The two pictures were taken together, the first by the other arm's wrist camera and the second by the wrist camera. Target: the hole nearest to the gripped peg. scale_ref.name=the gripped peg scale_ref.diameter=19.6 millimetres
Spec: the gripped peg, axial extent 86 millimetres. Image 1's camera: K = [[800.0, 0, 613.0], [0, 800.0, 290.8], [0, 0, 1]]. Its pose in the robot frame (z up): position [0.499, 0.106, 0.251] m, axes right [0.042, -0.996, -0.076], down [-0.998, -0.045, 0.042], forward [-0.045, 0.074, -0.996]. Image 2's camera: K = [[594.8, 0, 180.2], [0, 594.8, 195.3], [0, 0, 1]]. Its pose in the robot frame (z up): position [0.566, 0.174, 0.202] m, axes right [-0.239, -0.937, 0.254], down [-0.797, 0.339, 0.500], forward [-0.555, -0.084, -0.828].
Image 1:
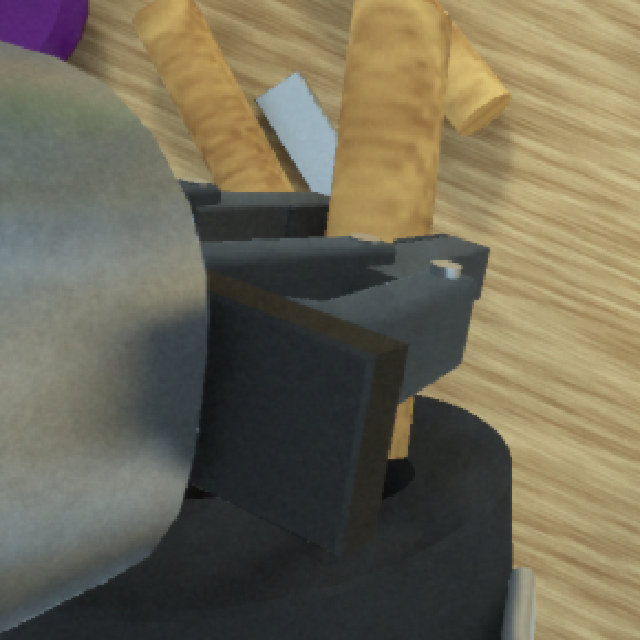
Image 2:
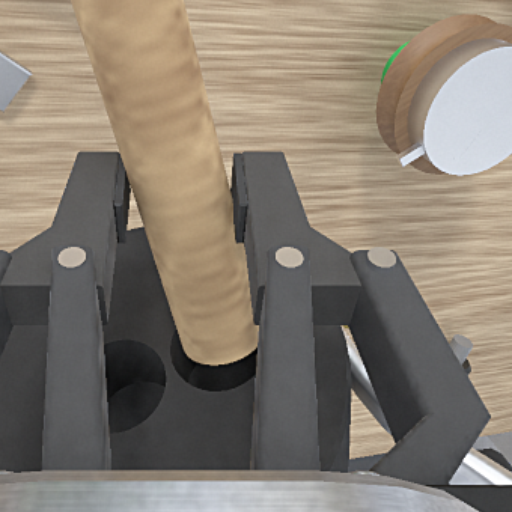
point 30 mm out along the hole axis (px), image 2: x=197, y=271
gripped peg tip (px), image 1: x=354, y=452
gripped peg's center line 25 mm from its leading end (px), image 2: x=197, y=246
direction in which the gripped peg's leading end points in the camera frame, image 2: [0.25, 0.87, 0.42]
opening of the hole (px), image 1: x=351, y=477
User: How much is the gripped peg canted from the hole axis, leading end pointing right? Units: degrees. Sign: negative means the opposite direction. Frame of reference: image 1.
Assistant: -9
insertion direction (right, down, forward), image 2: [0.19, 0.69, 0.70]
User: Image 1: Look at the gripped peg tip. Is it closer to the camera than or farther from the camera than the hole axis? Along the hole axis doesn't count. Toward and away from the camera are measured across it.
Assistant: closer
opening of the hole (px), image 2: x=218, y=345
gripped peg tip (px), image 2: x=222, y=335
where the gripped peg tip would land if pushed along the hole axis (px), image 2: x=226, y=348
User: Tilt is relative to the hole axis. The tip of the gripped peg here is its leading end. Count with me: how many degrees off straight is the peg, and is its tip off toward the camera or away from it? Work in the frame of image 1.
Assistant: 18 degrees, toward the camera.
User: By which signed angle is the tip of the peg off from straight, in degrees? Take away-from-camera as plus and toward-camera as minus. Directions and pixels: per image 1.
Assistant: -18°
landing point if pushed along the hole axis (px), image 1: x=356, y=481
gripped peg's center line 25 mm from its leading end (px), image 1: x=369, y=321
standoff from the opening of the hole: 5.9 mm
